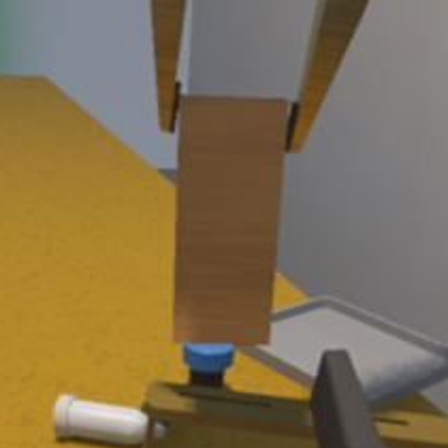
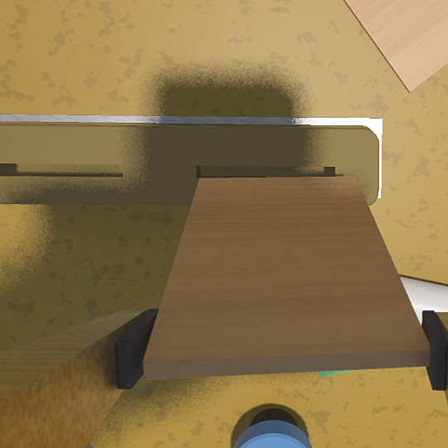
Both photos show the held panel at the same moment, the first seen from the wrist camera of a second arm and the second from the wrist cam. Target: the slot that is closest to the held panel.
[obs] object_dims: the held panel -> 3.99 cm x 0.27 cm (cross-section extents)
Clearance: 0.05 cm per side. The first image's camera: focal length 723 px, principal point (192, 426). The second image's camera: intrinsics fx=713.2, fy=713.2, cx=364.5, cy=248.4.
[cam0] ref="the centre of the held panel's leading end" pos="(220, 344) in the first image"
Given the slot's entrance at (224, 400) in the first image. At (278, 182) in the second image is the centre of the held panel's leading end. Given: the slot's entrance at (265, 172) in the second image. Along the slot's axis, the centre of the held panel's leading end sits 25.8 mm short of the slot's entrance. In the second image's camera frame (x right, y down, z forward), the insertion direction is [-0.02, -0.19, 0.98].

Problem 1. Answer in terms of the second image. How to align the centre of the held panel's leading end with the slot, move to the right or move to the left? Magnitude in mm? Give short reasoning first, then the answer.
Leading end at (278, 182), slot at (265, 172)
Gap along the axis ≈ 25.8 mm
Pushed straight in, it lands at (287, 173)
Its miss has a component of 21.8 px to the right
Scale that way ≈ 3.4 px/mm
Offset = 21.8 / 3.4 = 6.4 mm
Final answer: Left, 6.4 mm
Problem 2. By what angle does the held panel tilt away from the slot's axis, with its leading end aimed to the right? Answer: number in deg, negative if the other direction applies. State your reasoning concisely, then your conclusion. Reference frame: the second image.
Leading end at (278, 182)
50 mm back along its center line: (283, 253)
If it were straight, that would be at (252, 208)
The difference has a component of 29.5 px to the right
At about 5.22 px/mm, that's 29.5 / 5.22 = 5.7 mm
Its back end leans asin(5.7 / 50) = 7° that way, so its leading end points to the left
Final answer: -7
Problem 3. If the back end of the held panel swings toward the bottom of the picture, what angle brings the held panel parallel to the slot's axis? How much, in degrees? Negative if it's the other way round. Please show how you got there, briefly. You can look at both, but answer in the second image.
Leading end at (278, 182)
50 mm back along its center line: (283, 253)
If it were straight, that would be at (252, 208)
The difference has a component of 45.6 px toward the bottom of the picture
At about 5.13 px/mm, that's 45.6 / 5.13 = 8.9 mm
Its back end leans asin(8.9 / 50) = 10° that way, so its leading end points toward the top of the picture
Final answer: -10
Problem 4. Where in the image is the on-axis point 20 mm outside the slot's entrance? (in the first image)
(233, 358)
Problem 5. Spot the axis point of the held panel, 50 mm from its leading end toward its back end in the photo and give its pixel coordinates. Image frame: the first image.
(227, 217)
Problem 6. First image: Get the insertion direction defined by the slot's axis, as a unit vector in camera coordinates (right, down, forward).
[-0.16, 0.84, 0.52]
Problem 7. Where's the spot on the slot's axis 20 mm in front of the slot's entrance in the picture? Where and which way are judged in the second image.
(256, 178)
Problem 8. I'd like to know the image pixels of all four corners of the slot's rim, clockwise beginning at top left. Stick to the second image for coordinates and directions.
(195, 165), (335, 166), (335, 179), (196, 177)
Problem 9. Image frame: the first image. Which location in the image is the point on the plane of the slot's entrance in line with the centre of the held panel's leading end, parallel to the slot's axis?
(210, 398)
